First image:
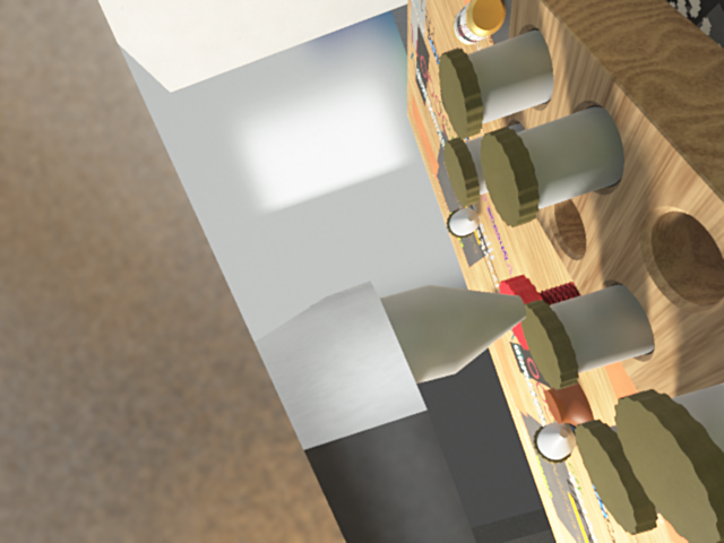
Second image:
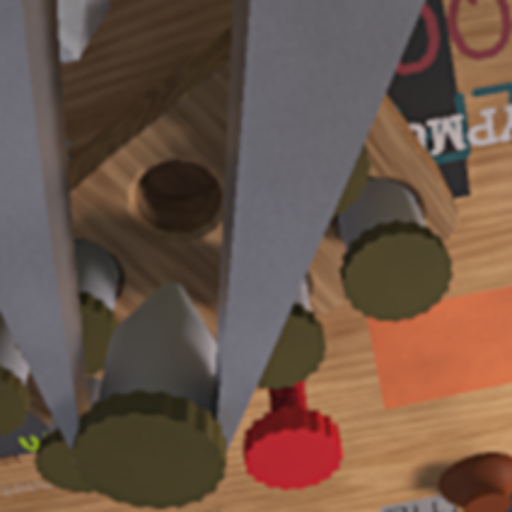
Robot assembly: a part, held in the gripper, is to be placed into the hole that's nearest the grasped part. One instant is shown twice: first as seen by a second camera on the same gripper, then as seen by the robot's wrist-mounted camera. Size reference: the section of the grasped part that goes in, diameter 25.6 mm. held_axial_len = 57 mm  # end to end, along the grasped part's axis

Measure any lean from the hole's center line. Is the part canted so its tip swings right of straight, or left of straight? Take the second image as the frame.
Right

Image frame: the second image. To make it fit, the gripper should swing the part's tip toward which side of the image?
Left

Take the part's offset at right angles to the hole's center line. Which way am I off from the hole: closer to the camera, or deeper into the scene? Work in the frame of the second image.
Deeper into the scene.
